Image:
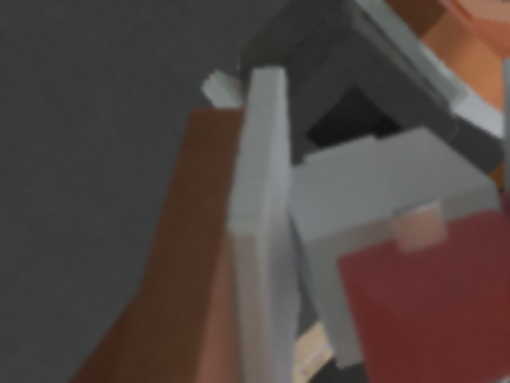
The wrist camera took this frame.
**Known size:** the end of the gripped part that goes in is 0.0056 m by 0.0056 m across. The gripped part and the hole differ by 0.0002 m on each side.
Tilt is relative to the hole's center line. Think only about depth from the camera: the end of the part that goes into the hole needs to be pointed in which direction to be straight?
Toward the camera
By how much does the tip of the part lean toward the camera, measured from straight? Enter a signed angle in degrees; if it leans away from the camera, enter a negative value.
-6°
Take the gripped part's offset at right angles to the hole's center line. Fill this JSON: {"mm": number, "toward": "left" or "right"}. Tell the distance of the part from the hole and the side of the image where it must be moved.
{"mm": 2, "toward": "right"}
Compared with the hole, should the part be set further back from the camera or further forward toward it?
Further forward
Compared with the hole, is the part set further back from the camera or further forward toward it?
Further back
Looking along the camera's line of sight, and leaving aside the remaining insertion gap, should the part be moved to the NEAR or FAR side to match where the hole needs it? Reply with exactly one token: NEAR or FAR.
NEAR
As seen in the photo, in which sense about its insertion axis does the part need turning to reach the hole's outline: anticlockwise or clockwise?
anticlockwise
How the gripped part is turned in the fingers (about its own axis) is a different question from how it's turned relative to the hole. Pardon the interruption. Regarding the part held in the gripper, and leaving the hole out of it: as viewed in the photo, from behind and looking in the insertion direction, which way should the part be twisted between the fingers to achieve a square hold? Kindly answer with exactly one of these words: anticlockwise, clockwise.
clockwise
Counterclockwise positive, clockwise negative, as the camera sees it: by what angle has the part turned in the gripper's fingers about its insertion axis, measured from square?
13°
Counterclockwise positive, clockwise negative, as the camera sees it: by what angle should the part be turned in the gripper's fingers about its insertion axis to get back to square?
-13°
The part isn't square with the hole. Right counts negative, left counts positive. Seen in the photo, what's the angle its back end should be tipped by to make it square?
6°
